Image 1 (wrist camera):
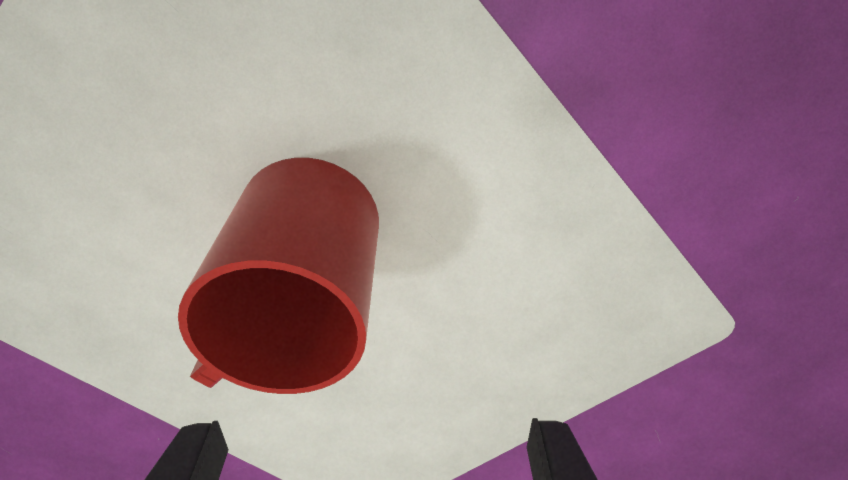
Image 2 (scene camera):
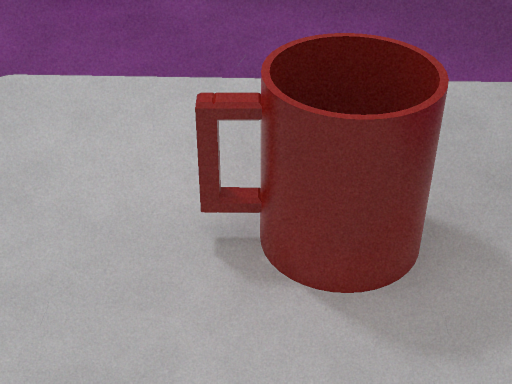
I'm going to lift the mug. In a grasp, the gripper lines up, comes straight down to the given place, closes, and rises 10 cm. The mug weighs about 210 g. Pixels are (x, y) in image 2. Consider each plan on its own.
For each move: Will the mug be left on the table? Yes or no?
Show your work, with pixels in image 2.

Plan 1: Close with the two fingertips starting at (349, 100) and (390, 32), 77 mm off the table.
Way in: clear.
The fingers overlap it by 12 mm from their tips.
Width at the pads: 3 mm
Once gripped, the pads press on it head-on.
Weight: about 210 g
Center of mass: (331, 172), 39 mm horizontally from the middle of where it's gripped
The pads can hold that.
Answer: No

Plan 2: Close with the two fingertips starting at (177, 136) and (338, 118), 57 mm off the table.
Way in: clear.
The fingers overlap it by 32 mm from their tips.
Width at the pads: 40 mm
Once gripped, the pads press on it about 5° from head-on.
Weight: about 210 g
Center of mass: (331, 172), 42 mm horizontally from the middle of where it's gripped
The pads can hold that.
Answer: No

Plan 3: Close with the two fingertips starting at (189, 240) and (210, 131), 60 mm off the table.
Way in: a finger hits the mug at (221, 97).
Answer: Yes

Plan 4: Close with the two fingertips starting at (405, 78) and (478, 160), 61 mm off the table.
Way in: clear.
The fingers overlap it by 28 mm from their tips.
They meet a corner or a slope.
That's too steep for friction to hold.
Answer: Yes

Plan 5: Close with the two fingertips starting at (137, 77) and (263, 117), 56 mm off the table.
Way in: a finger hits the mug at (266, 57).
Answer: Yes
